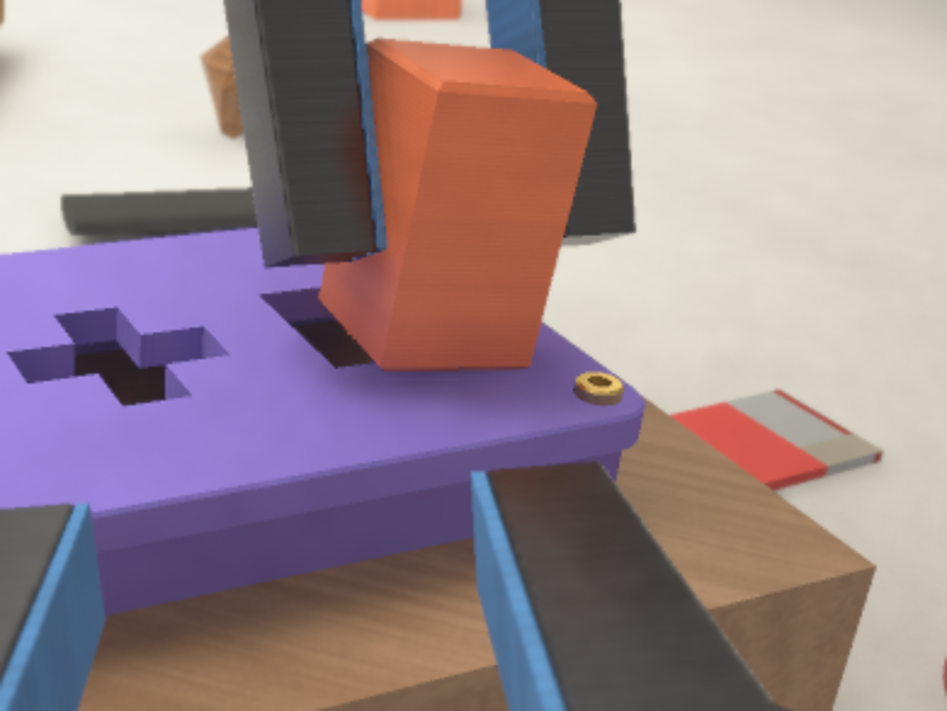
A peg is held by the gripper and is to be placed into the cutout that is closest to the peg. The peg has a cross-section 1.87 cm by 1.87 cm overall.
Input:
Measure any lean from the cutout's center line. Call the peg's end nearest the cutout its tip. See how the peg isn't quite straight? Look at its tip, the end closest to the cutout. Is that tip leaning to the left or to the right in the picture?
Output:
Left
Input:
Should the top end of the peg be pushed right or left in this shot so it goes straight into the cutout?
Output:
Left.
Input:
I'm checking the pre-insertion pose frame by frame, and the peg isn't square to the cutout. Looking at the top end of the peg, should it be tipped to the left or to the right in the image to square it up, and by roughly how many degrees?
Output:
To the left, about 4.8°
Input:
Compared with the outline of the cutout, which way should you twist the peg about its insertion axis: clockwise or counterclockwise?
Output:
Twist it counterclockwise.
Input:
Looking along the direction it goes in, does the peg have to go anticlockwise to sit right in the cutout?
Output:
Yes
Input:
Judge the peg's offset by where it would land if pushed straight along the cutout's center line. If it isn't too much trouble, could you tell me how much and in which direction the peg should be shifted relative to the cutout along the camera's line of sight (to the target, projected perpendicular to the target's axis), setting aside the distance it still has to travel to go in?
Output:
6 mm away from the camera
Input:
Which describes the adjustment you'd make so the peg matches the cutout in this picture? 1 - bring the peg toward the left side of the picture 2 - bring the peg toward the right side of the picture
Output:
1
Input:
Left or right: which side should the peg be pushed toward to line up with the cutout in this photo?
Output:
left
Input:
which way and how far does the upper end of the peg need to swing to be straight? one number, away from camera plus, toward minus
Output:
-3.0°
